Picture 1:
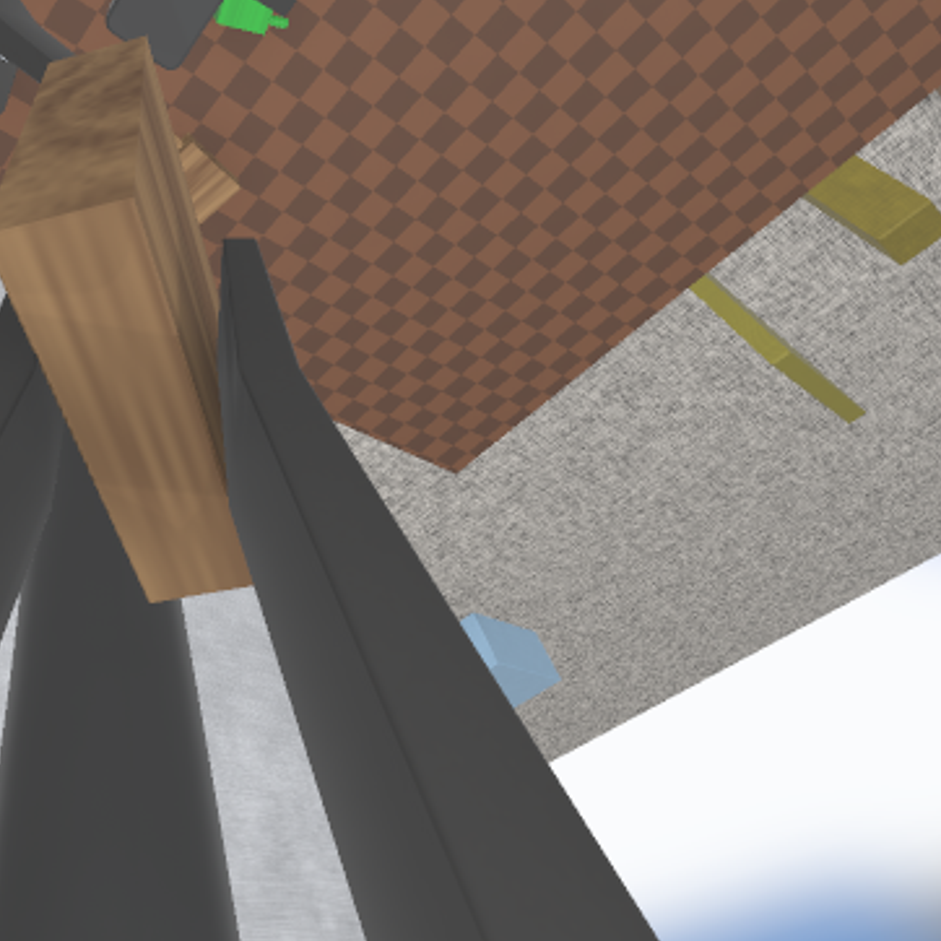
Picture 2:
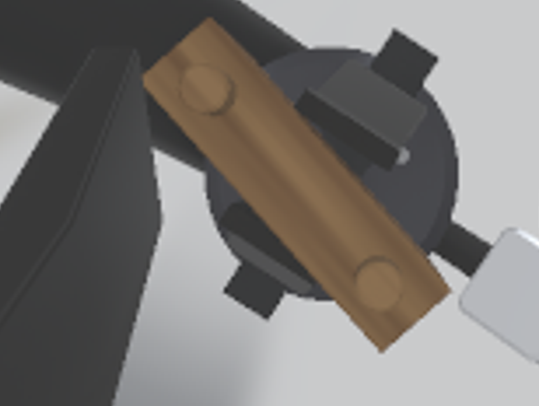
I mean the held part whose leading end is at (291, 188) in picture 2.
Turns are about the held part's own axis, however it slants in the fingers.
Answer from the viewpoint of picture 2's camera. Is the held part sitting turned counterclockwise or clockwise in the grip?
Clockwise
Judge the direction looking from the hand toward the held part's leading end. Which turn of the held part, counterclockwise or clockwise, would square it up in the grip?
Clockwise
